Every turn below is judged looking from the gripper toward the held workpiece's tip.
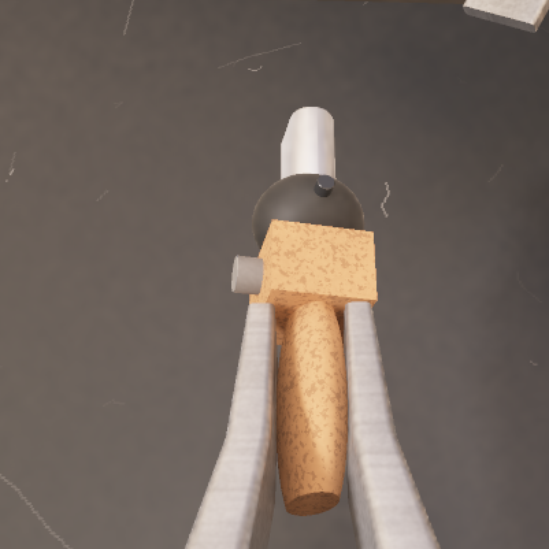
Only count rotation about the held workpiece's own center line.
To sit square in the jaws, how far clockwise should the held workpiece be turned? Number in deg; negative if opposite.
-14
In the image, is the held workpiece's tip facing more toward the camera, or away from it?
Away
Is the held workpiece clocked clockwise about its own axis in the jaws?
Yes
